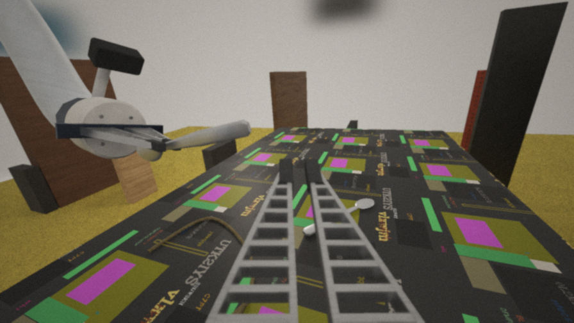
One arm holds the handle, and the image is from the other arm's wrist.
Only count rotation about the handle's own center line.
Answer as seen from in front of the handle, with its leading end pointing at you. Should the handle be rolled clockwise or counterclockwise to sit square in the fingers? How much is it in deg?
Clockwise, 15°
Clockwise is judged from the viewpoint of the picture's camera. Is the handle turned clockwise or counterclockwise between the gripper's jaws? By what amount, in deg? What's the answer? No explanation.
Counterclockwise, 15°
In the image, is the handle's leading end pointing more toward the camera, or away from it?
Toward
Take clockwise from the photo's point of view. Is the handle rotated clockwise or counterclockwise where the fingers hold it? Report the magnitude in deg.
Counterclockwise, 15°
